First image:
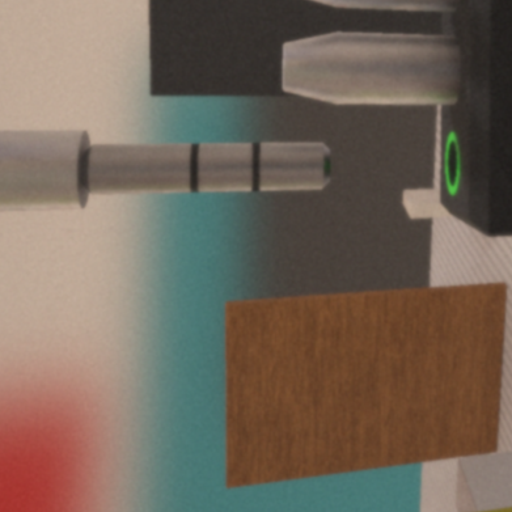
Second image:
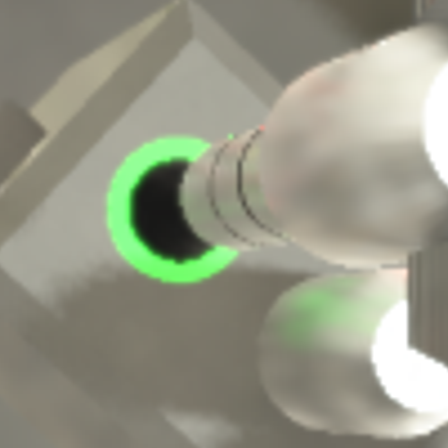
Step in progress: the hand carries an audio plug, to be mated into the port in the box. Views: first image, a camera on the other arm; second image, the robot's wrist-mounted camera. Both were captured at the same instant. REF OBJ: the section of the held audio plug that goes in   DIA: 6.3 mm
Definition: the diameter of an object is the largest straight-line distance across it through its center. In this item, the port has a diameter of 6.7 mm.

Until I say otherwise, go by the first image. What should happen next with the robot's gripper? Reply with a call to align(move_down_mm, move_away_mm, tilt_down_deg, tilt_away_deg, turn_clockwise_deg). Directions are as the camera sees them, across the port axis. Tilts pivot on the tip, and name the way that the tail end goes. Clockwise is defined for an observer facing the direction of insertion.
align(-0.1, 0.1, 0, 0, 0)
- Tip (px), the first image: (329, 165)
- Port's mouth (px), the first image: (452, 163)
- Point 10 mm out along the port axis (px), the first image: (382, 164)
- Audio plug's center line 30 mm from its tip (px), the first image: (84, 169)
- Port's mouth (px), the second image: (179, 210)
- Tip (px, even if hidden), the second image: (233, 195)
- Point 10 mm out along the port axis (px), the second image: (210, 202)
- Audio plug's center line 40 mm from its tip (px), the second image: (415, 148)
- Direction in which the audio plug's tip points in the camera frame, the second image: [-0.26, 0.01, 0.97]
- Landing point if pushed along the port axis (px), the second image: (178, 210)
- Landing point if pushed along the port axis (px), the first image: (452, 163)
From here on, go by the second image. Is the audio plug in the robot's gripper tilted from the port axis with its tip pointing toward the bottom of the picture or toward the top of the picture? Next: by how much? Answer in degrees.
0°
